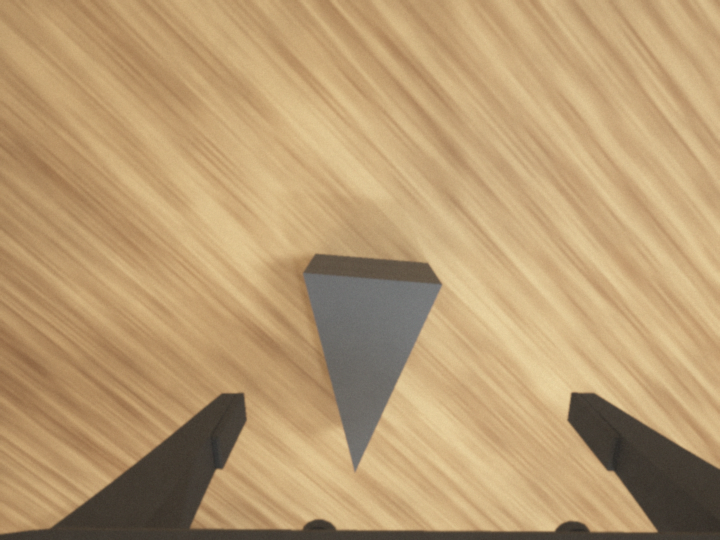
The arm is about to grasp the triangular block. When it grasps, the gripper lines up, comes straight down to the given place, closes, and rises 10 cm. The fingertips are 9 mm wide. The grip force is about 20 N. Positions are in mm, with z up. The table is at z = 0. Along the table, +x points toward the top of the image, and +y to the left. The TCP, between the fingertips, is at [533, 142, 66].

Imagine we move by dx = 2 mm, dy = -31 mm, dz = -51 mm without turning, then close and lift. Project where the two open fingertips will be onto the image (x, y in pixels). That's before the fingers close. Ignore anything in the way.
[358, 329] and [582, 328]

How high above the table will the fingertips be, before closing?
15 mm

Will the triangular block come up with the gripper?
No.

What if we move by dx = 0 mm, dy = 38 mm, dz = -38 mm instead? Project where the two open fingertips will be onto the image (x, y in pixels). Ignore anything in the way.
[178, 345] and [416, 344]

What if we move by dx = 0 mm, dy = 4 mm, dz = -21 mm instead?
[252, 368] and [523, 368]
